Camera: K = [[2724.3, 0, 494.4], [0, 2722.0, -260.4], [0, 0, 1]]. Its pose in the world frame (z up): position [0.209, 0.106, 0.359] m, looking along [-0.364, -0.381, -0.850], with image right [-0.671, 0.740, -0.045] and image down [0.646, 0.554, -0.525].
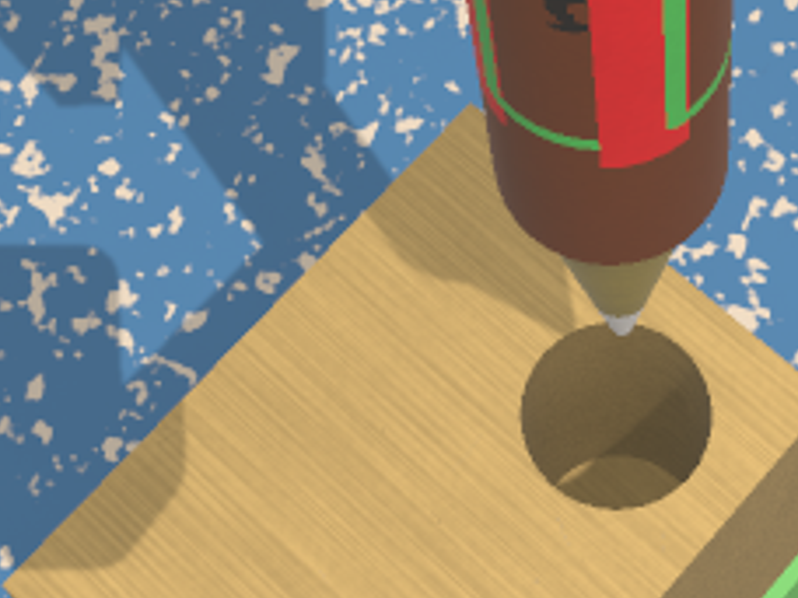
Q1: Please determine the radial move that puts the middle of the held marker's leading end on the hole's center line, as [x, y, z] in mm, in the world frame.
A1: [0.8, -0.2, 0.0]

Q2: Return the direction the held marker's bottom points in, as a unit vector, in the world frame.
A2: [-0.02, 0.01, -1.00]

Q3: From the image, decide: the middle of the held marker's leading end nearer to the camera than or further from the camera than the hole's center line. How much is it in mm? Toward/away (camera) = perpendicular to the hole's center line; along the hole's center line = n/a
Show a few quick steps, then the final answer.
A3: Bottom at (622, 325), hole at (616, 414)
Gap along the axis ≈ 23.7 mm
Pushed straight in, it lands at (623, 409)
Its miss has a component of 4.4 px further from the camera
Scale that way ≈ 10.18 px/mm
Offset = 4.4 / 10.18 = 0.4 mm
Answer: further, 0.4 mm

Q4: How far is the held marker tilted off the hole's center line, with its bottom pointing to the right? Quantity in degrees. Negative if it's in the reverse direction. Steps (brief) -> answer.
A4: Bottom at (622, 325)
50 mm back along its center line: (606, 95)
If it were straight, that would be at (618, 92)
The difference has a component of 12.2 px to the left
At about 13.66 px/mm, that's 12.2 / 13.66 = 0.9 mm
Its tail end leans asin(0.9 / 50) = 1° that way, so its bottom points to the right
Answer: 1

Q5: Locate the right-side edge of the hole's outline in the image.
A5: (712, 413)

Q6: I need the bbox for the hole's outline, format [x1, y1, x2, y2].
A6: [520, 322, 712, 509]

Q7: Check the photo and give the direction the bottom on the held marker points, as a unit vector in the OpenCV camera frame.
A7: [0.06, 0.52, 0.85]

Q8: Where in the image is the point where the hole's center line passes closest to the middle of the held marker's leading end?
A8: (614, 330)

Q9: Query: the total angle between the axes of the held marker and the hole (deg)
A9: 1°
